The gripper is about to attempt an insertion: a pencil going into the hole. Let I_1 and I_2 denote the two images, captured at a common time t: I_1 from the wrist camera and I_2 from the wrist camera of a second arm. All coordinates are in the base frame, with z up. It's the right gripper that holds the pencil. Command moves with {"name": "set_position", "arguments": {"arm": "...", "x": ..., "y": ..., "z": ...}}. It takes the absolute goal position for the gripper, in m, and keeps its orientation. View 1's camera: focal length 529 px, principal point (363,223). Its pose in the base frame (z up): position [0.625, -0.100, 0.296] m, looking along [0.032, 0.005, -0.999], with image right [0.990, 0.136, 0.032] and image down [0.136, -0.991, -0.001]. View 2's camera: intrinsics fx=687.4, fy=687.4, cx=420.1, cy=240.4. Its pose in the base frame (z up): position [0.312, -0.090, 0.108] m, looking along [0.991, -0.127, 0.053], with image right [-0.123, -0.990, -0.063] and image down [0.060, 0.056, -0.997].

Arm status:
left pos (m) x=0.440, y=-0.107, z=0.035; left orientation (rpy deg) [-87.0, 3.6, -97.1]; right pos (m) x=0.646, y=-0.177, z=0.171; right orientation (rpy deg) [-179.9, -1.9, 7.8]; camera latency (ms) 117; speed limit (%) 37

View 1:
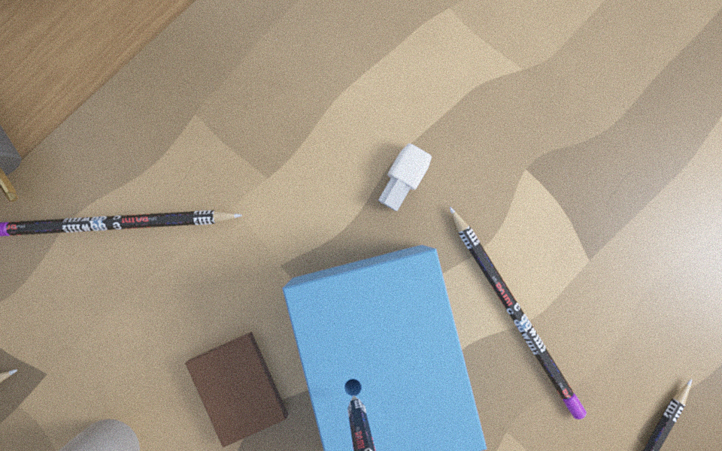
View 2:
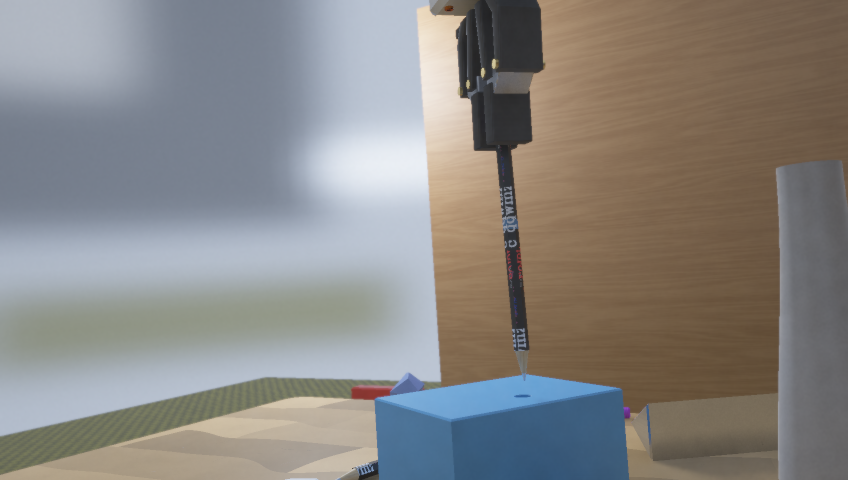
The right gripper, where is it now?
x=0.646, y=-0.177, z=0.171
